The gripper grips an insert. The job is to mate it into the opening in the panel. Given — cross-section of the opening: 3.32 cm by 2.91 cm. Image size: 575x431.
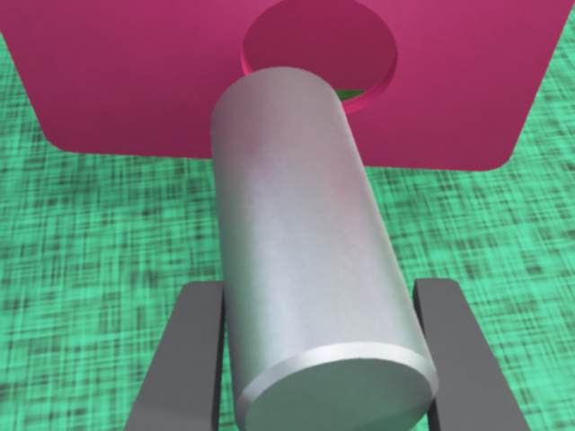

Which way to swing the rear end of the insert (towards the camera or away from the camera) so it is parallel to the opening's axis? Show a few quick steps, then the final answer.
If it were straight, the insert would be seen about 45° from end-on
It's seen about 35° from end-on
Its rear end leans 45 - 35 = 10° towards the camera, so its leading end points away from the camera
Final answer: Away
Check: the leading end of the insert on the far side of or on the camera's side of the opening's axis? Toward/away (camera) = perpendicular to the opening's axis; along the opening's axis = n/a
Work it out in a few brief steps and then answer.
Leading end at [276, 123], opening at [318, 61]
Gap along the axis ≈ 6.2 mm
Pushed straight in, it lands at [278, 100]
Its miss has a component of 41.8 px away from the camera
Scale that way ≈ 3.97 px/mm
Offset = 41.8 / 3.97 = 10.5 mm
Final answer: Far side
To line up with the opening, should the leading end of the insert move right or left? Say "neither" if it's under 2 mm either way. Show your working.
Leading end at [276, 123], opening at [318, 61]
Gap along the axis ≈ 6.2 mm
Pushed straight in, it lands at [278, 100]
Its miss has a component of 37.1 px left
Scale that way ≈ 5.18 px/mm
Offset = 37.1 / 5.18 = 7.2 mm
Final answer: Right
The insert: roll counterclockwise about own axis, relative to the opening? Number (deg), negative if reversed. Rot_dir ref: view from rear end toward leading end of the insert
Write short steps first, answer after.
Across its leading end, its midline runs from [216, 129] to [335, 116]
Matched to the opening, that would run from [216, 127] to [335, 118]
So it's rolled about 2° counterclockwise
Final answer: 2
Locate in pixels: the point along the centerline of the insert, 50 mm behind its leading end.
[321, 329]
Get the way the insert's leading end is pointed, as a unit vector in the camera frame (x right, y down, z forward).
[-0.14, -0.67, 0.73]
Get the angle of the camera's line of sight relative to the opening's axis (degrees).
40°
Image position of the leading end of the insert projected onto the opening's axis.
[317, 84]
